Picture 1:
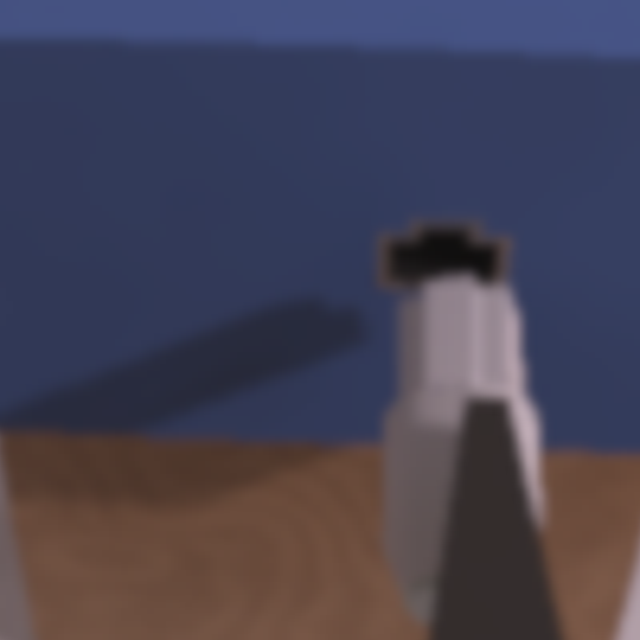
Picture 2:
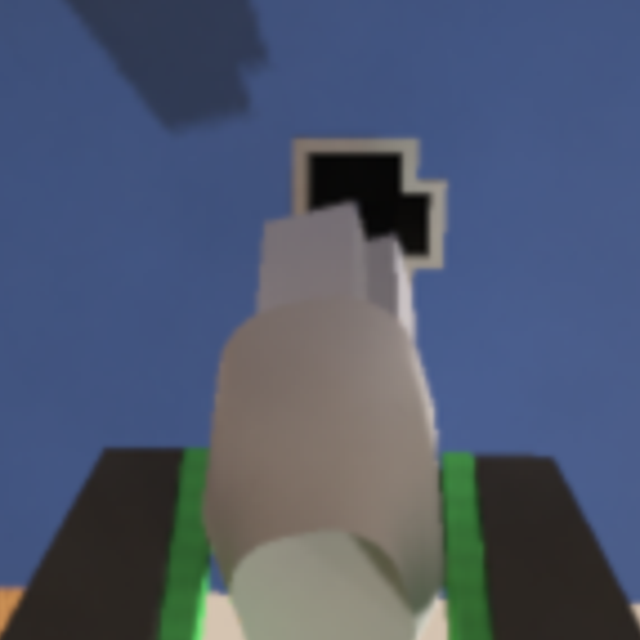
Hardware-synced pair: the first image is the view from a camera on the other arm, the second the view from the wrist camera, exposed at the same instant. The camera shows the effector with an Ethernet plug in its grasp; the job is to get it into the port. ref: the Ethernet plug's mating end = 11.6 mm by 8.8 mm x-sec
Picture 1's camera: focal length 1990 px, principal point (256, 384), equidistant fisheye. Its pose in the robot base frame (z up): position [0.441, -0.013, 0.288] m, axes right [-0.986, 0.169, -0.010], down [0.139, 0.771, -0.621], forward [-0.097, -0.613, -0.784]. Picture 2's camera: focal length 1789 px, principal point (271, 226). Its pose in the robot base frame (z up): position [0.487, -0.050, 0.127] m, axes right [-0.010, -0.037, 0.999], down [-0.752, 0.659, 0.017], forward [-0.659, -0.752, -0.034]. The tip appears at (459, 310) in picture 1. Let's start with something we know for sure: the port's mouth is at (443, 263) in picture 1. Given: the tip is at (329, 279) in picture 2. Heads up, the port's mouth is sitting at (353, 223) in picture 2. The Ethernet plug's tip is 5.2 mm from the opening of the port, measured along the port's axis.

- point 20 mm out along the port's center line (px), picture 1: (444, 410)
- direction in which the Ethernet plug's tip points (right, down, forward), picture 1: [0.05, -0.78, 0.62]
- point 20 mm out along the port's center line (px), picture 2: (354, 369)
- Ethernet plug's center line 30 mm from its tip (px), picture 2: (325, 538)
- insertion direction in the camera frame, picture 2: [0.04, -0.48, 0.88]
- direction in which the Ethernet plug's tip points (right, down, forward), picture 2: [0.04, -0.48, 0.88]
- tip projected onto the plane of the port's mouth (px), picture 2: (330, 244)
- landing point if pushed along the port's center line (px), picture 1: (458, 274)

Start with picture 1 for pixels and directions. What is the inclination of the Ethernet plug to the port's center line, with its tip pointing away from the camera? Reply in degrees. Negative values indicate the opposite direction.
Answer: 0.0

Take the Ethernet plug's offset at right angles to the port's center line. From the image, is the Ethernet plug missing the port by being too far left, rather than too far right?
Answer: No

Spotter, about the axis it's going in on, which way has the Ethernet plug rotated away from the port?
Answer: Counterclockwise

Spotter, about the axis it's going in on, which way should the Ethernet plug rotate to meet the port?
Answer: Clockwise

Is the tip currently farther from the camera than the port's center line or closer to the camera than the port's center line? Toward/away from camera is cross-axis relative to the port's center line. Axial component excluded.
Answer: farther

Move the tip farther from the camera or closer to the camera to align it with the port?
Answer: closer

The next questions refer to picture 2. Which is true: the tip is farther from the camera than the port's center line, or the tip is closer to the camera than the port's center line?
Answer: farther

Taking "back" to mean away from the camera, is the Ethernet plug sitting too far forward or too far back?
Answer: too far back
